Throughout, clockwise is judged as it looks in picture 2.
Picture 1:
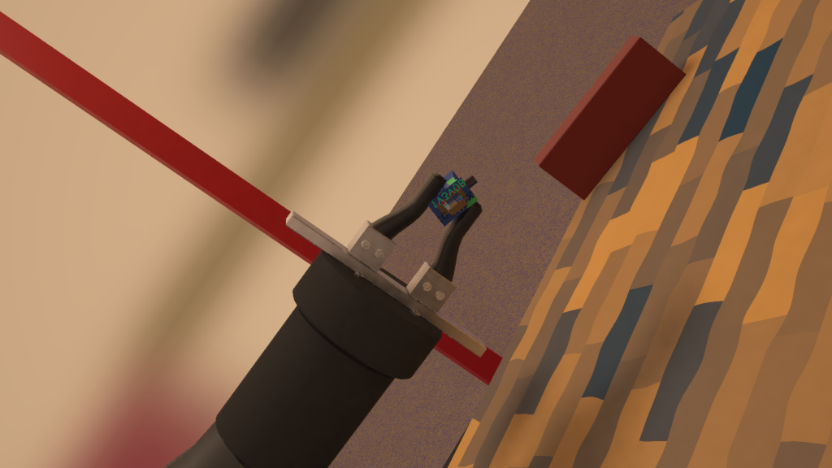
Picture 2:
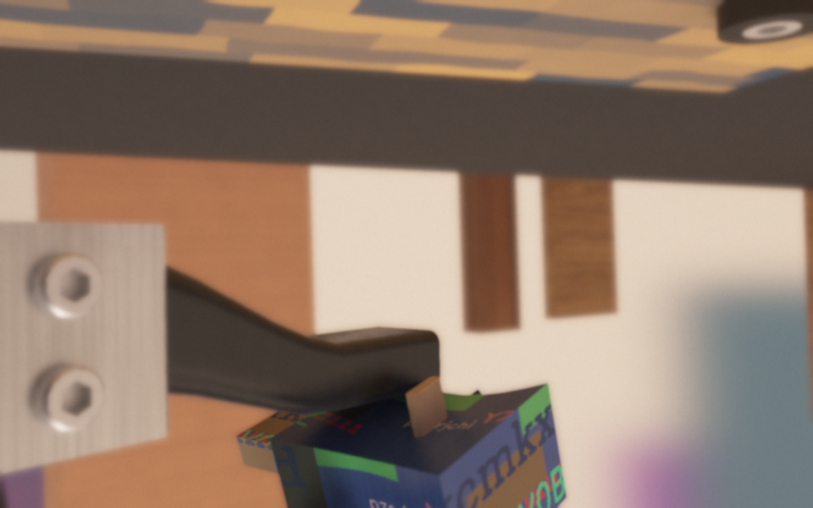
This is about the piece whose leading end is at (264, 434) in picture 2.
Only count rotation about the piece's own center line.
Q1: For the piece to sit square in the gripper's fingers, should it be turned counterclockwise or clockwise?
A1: Clockwise
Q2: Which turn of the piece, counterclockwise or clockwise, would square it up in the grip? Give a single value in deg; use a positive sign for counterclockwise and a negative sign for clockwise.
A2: -16
